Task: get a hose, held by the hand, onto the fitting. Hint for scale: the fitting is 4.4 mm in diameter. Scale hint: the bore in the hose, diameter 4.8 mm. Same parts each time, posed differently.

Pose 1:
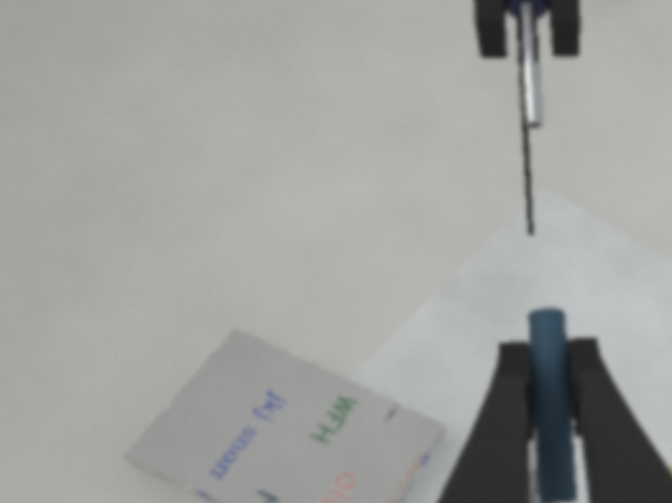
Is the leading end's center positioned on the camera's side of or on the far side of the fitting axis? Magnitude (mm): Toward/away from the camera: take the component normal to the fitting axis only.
0.0 mm
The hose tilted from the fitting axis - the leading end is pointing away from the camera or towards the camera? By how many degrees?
0 degrees
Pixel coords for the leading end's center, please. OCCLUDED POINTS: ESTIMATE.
(546, 312)
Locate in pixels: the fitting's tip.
(534, 125)

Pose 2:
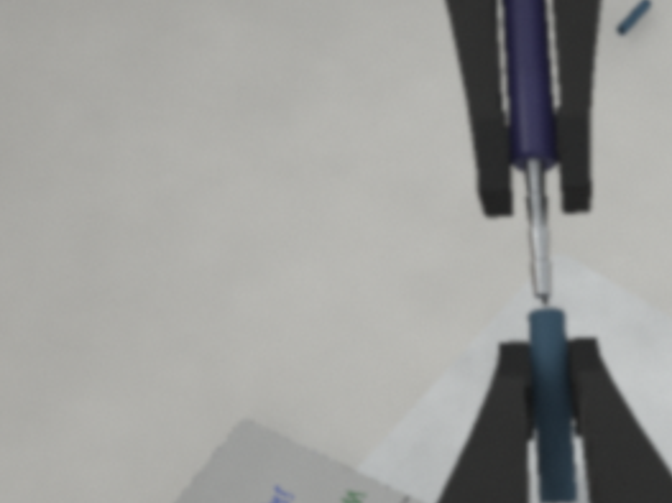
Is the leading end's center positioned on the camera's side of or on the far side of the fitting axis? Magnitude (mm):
Far side, 4.7 mm
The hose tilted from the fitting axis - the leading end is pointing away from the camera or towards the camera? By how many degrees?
0 degrees
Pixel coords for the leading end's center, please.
(546, 312)
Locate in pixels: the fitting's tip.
(542, 295)

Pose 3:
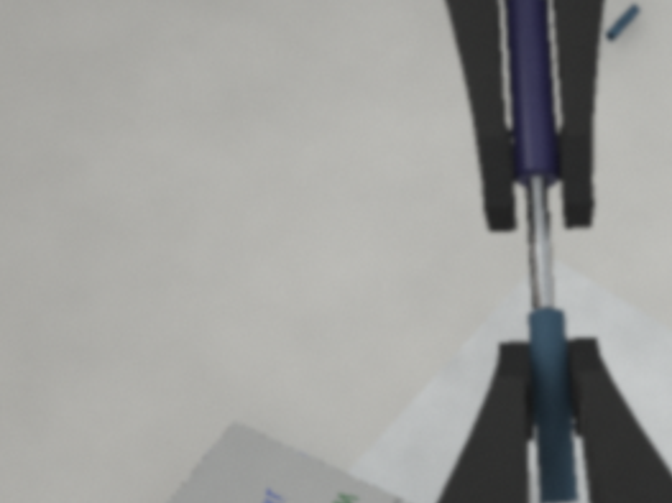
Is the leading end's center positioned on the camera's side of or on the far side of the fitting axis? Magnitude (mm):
0.0 mm
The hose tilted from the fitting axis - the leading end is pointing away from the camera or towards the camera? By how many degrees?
0 degrees
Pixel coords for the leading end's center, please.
(546, 312)
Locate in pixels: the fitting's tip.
(545, 309)

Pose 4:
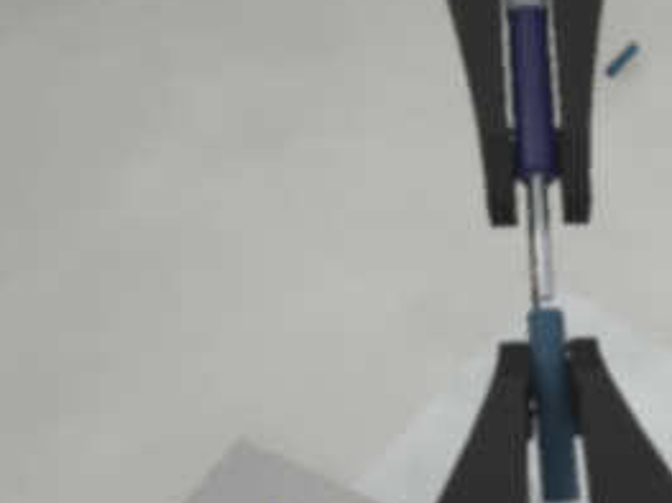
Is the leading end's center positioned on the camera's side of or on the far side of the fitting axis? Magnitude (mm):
Camera's side, 4.3 mm
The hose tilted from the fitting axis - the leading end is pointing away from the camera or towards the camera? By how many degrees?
Towards, 1 degree
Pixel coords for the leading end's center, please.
(545, 312)
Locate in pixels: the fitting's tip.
(545, 298)

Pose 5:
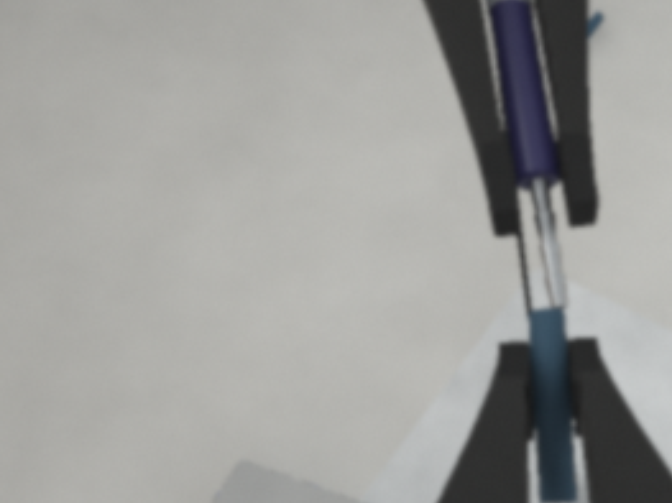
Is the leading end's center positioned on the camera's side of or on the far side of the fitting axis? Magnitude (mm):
Camera's side, 0.2 mm
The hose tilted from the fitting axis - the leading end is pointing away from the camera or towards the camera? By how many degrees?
Towards, 1 degree
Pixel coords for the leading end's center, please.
(546, 312)
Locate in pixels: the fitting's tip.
(559, 308)

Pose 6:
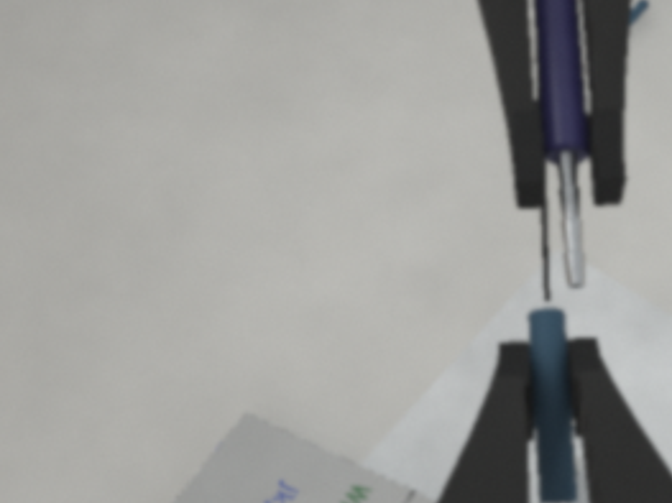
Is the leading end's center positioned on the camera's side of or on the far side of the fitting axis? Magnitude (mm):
Far side, 3.6 mm
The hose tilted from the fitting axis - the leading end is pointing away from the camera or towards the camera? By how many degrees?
0 degrees
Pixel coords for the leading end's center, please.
(546, 312)
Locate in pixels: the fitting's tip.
(576, 286)

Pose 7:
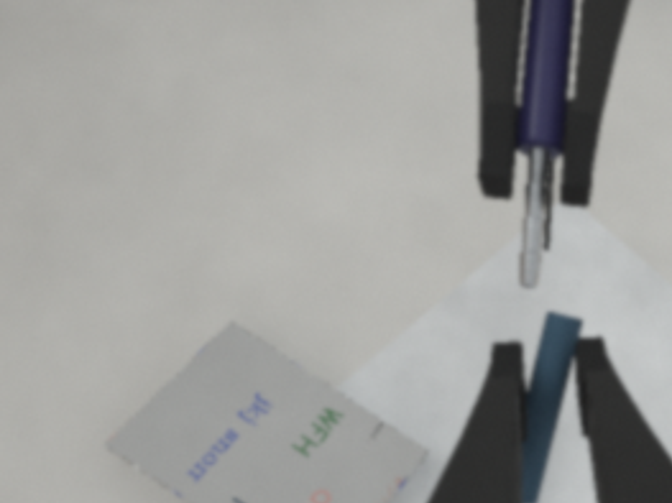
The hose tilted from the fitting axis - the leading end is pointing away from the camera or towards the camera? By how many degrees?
Towards, 8 degrees
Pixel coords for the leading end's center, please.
(565, 315)
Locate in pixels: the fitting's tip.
(527, 286)

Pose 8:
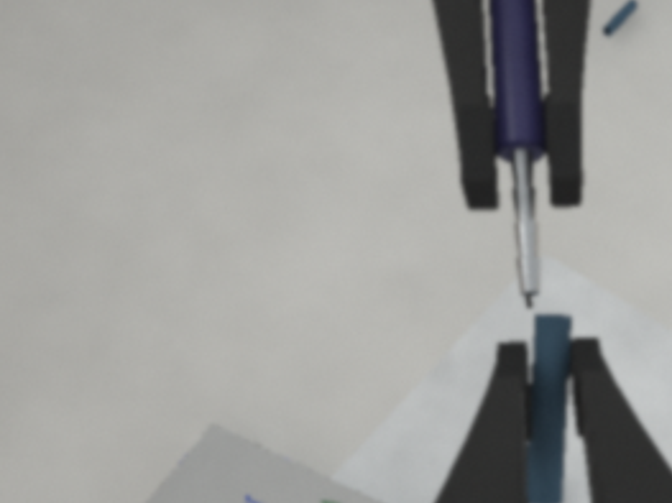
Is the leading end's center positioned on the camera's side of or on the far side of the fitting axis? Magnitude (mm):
Far side, 10.1 mm
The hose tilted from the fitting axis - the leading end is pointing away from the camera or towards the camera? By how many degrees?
Towards, 17 degrees
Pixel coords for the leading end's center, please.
(553, 314)
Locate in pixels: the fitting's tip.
(529, 293)
